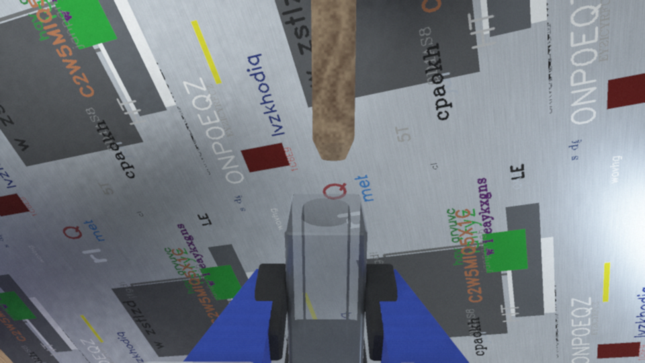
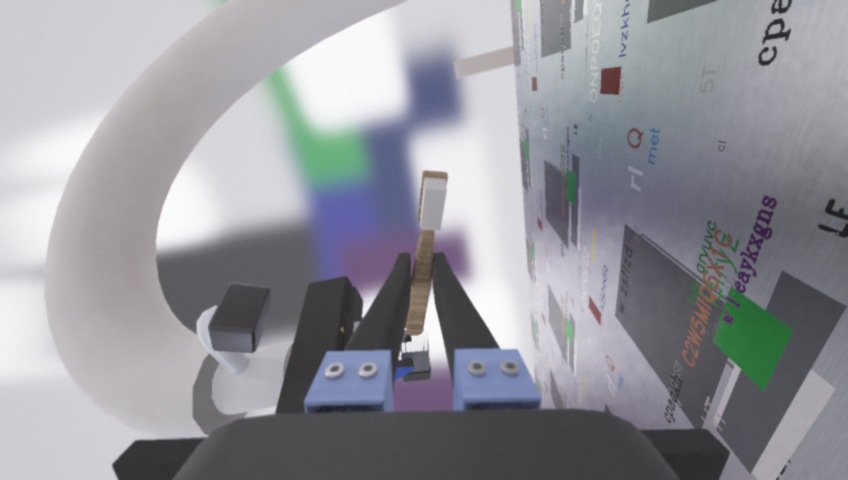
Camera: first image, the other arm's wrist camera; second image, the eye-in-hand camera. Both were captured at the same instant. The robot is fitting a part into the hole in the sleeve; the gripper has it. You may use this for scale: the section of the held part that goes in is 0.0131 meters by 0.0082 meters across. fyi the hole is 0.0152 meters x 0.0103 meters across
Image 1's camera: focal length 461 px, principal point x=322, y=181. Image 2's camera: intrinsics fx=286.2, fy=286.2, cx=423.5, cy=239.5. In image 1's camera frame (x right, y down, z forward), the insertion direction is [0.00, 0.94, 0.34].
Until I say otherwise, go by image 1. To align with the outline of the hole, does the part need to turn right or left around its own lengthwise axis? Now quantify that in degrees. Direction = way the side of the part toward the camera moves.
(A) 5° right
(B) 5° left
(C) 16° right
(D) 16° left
A

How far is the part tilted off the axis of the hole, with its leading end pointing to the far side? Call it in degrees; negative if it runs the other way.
-6
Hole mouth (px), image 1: x=326, y=211
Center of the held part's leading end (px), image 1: x=334, y=157
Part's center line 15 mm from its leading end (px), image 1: x=334, y=82
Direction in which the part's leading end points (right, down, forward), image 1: [0.00, 0.97, 0.25]
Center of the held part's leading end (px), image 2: x=414, y=332
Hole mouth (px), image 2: x=414, y=339
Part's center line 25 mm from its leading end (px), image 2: x=416, y=312
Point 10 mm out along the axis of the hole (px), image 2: x=414, y=332
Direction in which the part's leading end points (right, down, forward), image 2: [-0.09, 0.75, 0.65]
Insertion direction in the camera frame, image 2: [0.00, 0.75, 0.66]
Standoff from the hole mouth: 12.2 mm
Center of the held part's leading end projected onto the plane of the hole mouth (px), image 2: x=414, y=341
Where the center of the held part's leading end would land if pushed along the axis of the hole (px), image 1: x=333, y=211
